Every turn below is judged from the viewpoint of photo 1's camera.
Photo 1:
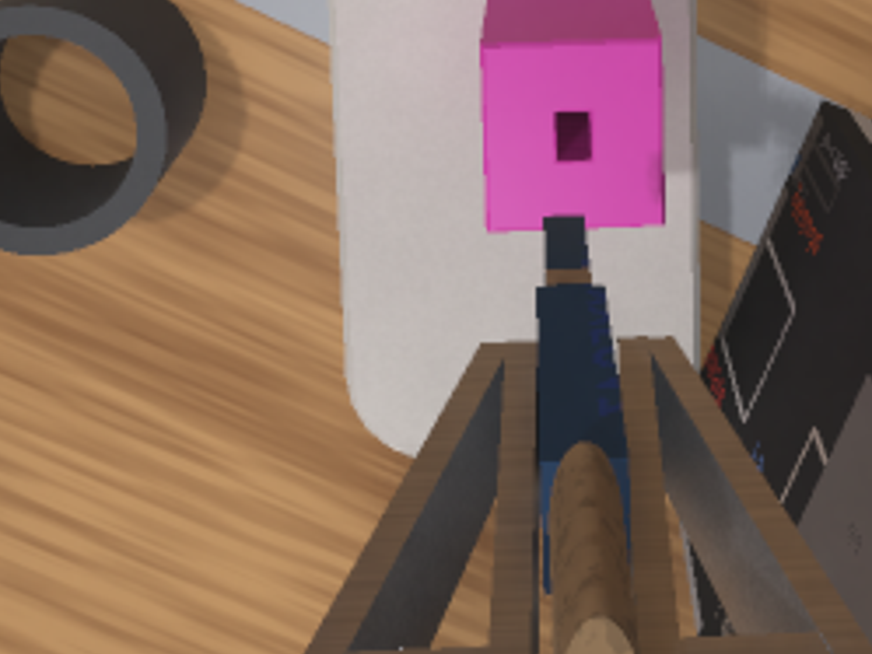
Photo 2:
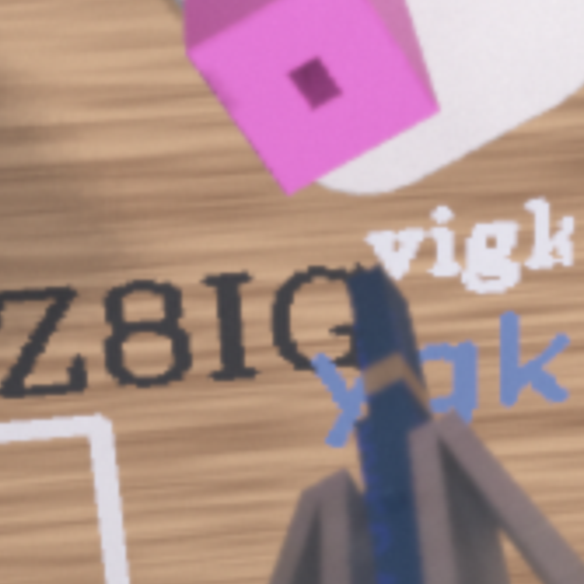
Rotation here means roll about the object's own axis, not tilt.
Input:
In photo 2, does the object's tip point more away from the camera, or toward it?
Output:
away
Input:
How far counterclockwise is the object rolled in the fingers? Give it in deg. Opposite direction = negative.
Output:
0
